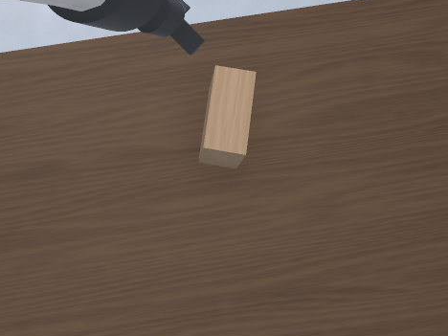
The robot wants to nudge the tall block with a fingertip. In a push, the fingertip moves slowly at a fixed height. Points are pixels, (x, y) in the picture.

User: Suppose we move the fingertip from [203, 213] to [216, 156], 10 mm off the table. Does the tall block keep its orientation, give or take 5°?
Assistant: Yes
